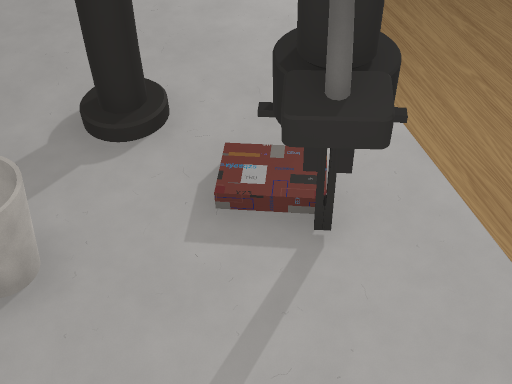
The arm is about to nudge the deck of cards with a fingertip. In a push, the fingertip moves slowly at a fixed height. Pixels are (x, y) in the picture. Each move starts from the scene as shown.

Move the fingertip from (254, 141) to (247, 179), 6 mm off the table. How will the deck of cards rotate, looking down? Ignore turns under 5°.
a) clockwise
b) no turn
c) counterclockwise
c

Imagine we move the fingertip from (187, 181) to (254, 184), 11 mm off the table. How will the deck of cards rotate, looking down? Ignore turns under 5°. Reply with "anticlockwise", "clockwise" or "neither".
anticlockwise

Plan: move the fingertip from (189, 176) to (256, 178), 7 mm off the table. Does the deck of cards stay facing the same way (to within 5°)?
Yes.

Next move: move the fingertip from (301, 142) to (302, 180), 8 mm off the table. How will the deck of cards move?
It slides, and turns clockwise by about 30° (seen from above).

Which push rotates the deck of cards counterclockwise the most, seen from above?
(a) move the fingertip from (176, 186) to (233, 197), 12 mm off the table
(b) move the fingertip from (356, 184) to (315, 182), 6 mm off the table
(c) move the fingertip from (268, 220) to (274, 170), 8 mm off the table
(a)

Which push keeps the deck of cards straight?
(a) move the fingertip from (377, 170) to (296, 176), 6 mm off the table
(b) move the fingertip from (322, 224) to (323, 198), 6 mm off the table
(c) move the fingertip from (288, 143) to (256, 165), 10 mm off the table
(a)
